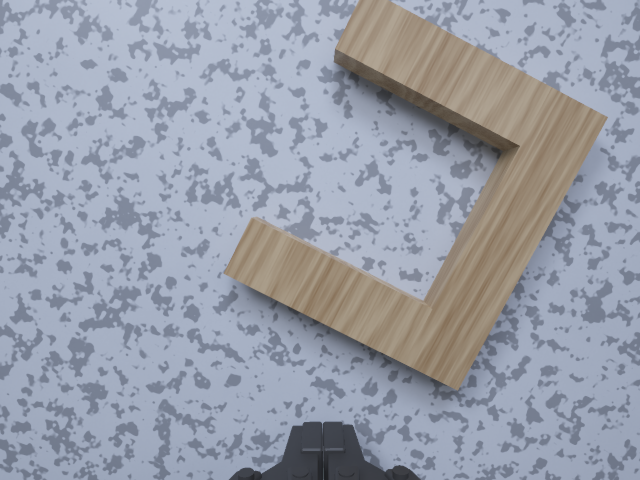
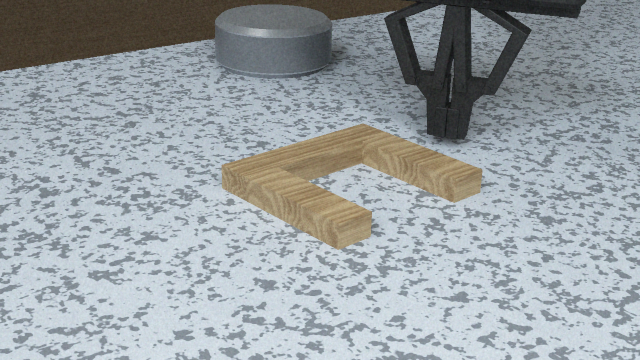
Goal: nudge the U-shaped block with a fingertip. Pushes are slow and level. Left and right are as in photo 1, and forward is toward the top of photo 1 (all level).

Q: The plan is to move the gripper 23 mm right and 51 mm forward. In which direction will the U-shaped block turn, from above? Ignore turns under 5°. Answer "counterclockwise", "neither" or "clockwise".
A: neither
